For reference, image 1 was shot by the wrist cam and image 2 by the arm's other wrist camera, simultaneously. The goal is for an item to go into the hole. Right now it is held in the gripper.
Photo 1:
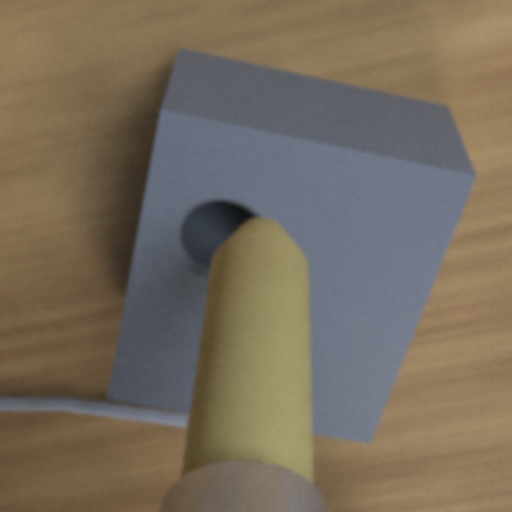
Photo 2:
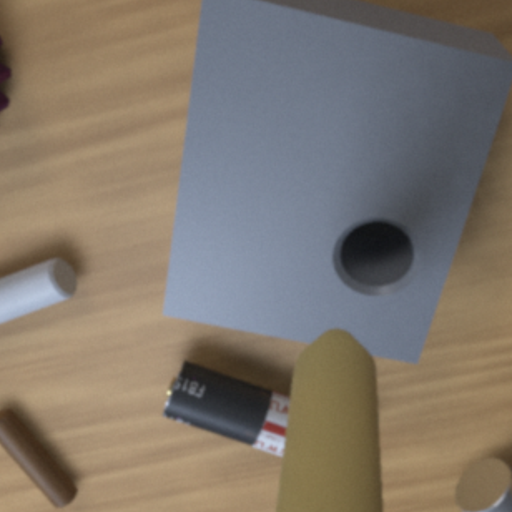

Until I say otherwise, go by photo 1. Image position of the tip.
[261, 236]

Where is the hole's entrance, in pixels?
[220, 240]

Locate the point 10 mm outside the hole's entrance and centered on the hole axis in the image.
[217, 264]

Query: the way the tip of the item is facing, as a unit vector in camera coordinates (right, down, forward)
[0.01, -0.48, 0.88]

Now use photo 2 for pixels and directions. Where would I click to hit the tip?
[336, 344]

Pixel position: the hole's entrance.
[377, 258]

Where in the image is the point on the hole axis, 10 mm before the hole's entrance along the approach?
[377, 276]

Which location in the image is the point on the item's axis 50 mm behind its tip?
[330, 486]

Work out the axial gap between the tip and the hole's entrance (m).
0.0199 m

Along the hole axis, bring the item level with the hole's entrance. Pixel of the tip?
[338, 304]

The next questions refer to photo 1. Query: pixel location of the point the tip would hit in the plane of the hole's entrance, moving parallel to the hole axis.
[263, 188]

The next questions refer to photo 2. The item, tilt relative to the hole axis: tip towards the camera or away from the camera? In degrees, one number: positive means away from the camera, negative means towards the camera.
2

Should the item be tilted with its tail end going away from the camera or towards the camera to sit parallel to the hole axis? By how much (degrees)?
Away, 2°

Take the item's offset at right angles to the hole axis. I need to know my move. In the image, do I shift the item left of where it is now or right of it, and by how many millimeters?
Right of it, 10.7 mm

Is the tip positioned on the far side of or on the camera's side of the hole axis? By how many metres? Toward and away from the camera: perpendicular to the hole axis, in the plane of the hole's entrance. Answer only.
Far side, 0.0153 m

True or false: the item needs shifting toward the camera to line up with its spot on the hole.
True
